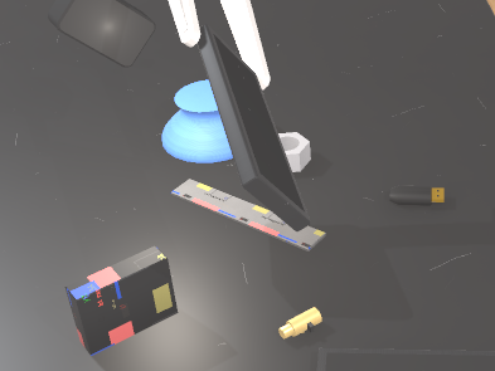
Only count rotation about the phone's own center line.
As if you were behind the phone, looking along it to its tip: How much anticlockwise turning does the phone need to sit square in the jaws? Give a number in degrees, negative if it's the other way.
-10.8

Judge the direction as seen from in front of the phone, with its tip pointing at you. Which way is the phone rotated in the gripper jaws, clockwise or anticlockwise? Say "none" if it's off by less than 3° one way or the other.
Clockwise

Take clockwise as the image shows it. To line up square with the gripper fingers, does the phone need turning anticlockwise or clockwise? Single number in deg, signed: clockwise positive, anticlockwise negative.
-10.8
